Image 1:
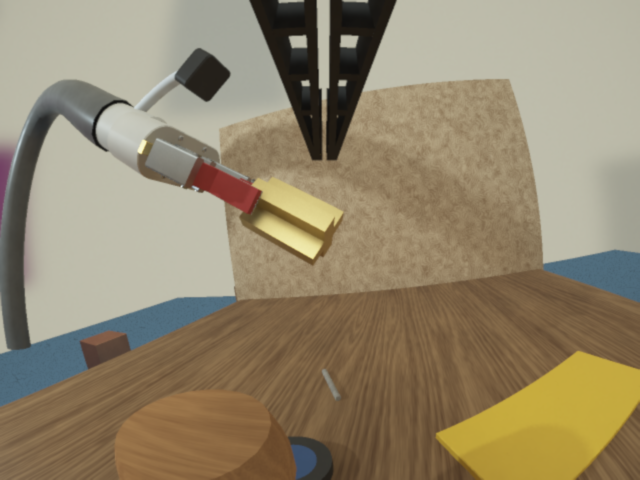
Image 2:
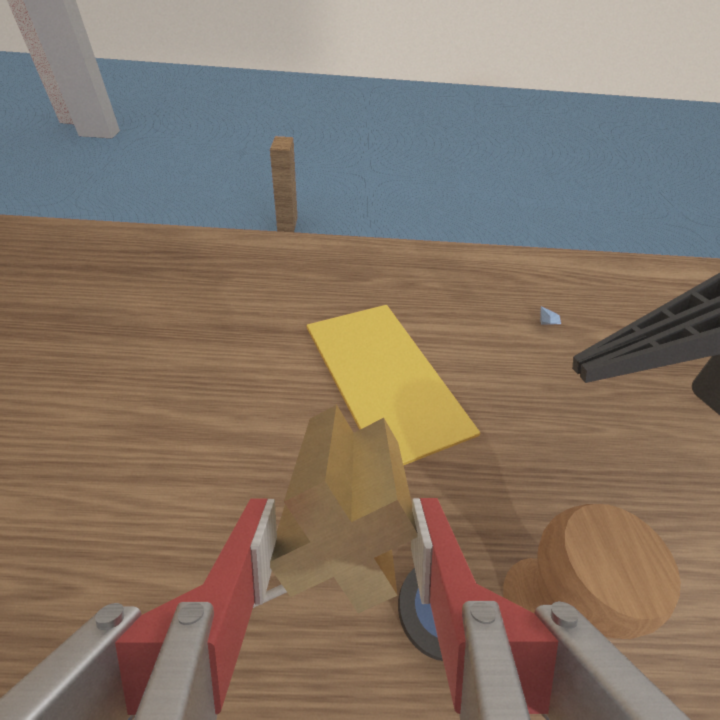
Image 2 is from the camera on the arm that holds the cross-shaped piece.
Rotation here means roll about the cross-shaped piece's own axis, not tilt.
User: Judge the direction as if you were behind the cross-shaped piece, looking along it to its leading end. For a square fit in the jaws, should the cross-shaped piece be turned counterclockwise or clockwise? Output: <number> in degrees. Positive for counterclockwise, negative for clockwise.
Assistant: -29
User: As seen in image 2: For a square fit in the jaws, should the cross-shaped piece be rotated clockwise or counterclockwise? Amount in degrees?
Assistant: 29 degrees clockwise
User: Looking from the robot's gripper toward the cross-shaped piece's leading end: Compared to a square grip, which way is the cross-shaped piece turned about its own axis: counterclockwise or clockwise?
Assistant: counterclockwise
